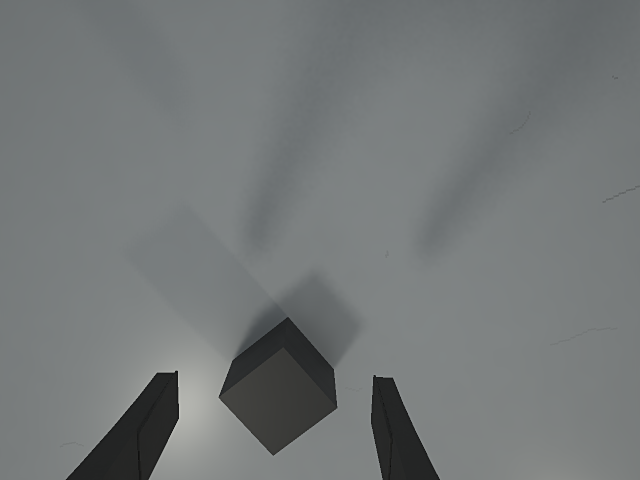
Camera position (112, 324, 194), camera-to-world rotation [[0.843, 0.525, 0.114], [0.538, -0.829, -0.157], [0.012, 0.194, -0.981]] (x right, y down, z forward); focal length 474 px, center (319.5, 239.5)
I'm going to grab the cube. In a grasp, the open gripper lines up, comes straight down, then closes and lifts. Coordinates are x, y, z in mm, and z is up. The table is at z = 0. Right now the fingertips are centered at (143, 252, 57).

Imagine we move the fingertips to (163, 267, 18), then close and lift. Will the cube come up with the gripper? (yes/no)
no

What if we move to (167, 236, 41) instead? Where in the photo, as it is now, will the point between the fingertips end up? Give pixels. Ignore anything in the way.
(313, 438)

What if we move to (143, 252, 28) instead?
(281, 356)

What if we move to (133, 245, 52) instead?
(238, 387)

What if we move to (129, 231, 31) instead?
(219, 385)

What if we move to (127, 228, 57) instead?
(193, 429)

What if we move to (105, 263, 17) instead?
(213, 271)
